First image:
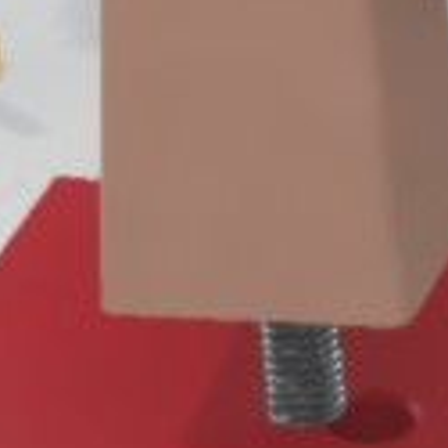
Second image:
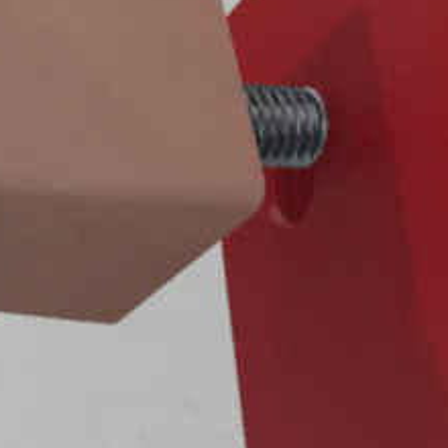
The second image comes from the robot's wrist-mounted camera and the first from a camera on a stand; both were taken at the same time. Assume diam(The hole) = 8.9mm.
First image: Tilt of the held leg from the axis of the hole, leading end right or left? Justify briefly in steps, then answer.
Leading end at [307, 412]
30 mm back along its center line: [286, 129]
If it were straight, that would be at [298, 143]
The difference has a component of 12.0 px left
At about 10.5 px/mm, that's 12.0 / 10.5 = 1.1 mm
Its back end leans asin(1.1 / 30) = 2° that way, so its leading end points right
Final answer: right
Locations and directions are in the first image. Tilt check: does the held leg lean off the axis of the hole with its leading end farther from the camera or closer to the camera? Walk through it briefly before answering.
If it were straight, the held leg would be seen about 58° from end-on
It's seen about 65° from end-on
Its back end leans 65 - 58 = 7° farther from the camera, so its leading end points closer to the camera
Final answer: closer
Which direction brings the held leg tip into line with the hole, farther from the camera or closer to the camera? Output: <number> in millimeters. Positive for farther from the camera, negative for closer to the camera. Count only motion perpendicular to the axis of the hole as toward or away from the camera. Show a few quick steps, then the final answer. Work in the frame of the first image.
The first image: leading end at [307, 412], hole at [371, 416]
The second image: leading end at [306, 127], hole at [290, 176]
Let g be the gap along the axis, d the offset away from the first image's camera, and s the offset to the right in the first image
s ≈ -6.4 mm
In the first image it looks 0.6 mm out along the axis: 0.85 g + 0.53 d + 0.01 s = 0.6
In the second image it looks -1.0 mm out along the axis: 0.89 g - 0.32 d + 0.32 s = -1.0
Solving: g = 1.0 mm, d = -0.4 mm
Final answer: +0.4
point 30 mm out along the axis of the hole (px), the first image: [365, 149]
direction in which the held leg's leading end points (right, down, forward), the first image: [0.02, 0.94, 0.35]
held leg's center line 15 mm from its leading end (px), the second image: [166, 120]
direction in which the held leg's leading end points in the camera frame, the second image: [0.96, 0.04, 0.28]
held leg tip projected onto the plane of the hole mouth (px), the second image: [316, 128]
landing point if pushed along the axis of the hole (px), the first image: [307, 421]
